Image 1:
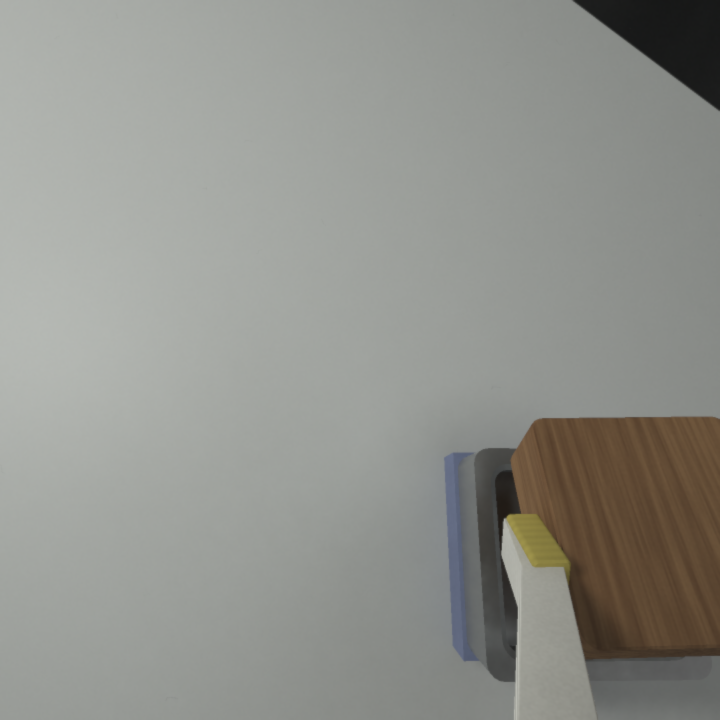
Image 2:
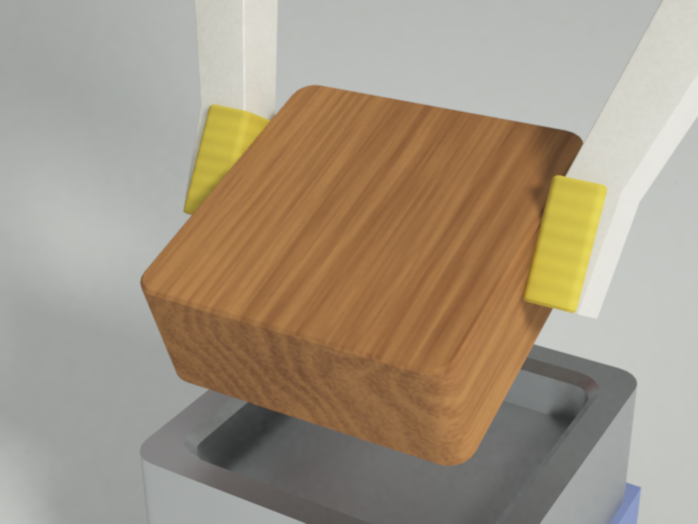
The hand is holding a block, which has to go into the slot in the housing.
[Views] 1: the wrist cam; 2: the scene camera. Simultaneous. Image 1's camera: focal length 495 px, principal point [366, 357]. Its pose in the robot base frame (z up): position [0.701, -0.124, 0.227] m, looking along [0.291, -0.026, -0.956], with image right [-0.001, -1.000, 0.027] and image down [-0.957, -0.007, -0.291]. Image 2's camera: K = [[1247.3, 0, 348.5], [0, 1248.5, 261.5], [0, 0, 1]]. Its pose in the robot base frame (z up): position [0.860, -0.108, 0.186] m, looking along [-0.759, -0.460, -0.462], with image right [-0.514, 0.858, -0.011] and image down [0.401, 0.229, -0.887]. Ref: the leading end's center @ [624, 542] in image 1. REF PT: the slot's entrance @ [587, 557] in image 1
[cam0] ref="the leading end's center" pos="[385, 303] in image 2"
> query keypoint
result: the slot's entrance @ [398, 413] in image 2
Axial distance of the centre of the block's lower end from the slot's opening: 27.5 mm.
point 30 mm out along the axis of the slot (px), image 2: [399, 275]

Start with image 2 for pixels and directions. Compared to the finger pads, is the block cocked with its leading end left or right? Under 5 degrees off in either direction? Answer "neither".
neither
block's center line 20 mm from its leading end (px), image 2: [366, 220]

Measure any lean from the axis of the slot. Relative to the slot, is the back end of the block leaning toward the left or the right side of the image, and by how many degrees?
Toward the left side, 9 degrees

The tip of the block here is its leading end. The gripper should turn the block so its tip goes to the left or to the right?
So the tip goes to the left.
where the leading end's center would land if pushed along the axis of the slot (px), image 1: [582, 536]
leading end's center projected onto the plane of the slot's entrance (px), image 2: [384, 431]
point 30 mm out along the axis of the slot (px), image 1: [635, 567]

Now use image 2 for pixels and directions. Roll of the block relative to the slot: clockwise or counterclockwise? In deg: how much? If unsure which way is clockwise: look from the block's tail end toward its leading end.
counterclockwise, 1 degree

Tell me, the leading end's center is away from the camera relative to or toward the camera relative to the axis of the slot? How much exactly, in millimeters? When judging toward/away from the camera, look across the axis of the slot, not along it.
toward, 6.1 mm

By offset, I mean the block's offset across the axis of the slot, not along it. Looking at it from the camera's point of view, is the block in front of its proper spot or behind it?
front

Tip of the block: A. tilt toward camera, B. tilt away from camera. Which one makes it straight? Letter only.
A

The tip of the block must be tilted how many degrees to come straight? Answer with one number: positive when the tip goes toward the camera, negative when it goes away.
+17°
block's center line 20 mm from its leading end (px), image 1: [659, 520]
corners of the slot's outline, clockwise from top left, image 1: [495, 469], [656, 469], [687, 653], [509, 655]

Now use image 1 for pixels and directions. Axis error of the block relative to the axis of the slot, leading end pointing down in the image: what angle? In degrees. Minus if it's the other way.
19

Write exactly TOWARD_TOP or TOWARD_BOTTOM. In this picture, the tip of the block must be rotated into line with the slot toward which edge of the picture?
TOWARD_TOP

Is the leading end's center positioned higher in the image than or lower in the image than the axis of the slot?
higher
